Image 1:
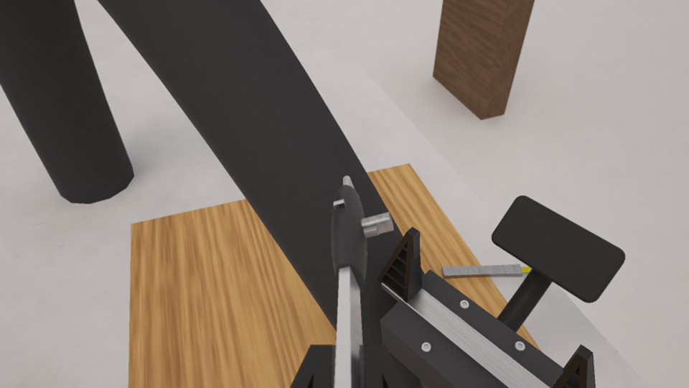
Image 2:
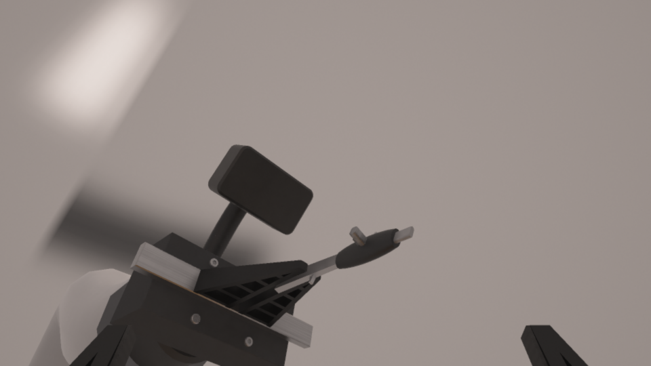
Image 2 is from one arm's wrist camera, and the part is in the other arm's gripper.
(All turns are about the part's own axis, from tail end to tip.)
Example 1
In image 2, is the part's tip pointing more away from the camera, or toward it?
toward
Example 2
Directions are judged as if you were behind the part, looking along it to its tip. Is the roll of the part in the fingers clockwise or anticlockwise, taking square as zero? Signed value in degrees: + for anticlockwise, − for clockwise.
+18
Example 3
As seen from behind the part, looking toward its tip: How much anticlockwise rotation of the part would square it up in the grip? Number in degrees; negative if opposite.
-18
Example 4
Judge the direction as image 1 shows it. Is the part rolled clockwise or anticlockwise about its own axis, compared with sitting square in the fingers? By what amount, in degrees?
anticlockwise, 18°
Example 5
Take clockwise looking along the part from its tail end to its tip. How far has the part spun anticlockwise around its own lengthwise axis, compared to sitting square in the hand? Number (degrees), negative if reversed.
+18
